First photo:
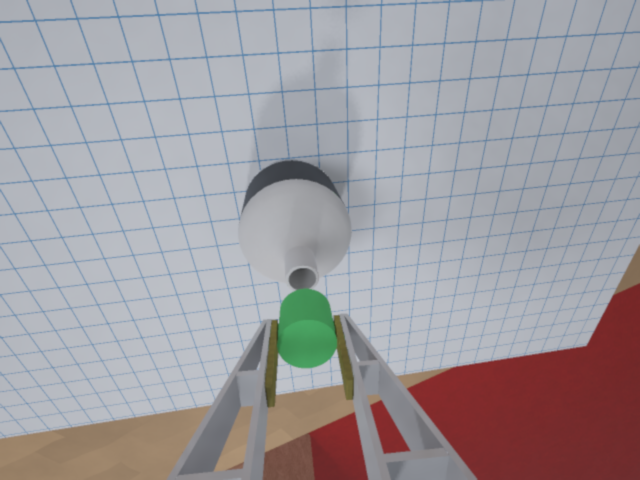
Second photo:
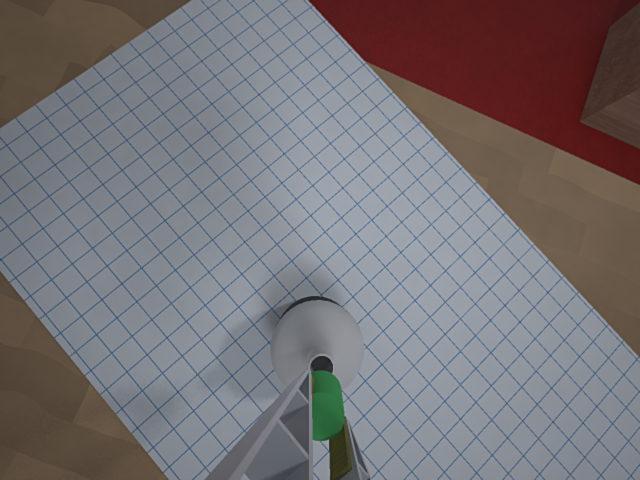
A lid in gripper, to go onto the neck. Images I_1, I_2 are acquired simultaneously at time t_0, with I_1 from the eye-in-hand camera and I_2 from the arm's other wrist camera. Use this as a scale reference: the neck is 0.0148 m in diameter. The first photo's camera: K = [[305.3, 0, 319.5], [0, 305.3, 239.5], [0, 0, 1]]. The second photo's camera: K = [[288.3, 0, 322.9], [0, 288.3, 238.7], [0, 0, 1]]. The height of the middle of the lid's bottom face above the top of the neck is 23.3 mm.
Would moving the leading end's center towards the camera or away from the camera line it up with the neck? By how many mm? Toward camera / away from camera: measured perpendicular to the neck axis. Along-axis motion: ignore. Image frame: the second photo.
Towards, 2.2 mm
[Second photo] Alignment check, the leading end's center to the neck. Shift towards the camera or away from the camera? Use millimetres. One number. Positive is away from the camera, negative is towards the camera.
-2.2
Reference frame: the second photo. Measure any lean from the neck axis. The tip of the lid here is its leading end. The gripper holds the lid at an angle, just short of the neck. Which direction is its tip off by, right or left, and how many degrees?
Right, 5 degrees
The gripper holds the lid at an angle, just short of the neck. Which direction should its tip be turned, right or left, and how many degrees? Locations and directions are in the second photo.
Left, 5 degrees
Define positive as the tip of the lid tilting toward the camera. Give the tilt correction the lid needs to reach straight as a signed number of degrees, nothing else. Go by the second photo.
-6
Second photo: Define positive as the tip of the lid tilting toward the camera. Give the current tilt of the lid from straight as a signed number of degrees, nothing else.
6
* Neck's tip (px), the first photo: (302, 279)
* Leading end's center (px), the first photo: (305, 310)
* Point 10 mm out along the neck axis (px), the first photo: (304, 293)
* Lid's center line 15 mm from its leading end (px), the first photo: (306, 337)
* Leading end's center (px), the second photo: (320, 390)
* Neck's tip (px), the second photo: (321, 367)
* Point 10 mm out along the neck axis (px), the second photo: (323, 374)
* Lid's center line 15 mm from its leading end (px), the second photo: (320, 411)
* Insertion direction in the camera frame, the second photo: [-0.07, 0.12, 0.99]
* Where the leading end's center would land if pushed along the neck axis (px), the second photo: (318, 373)
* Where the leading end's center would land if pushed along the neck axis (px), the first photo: (300, 273)
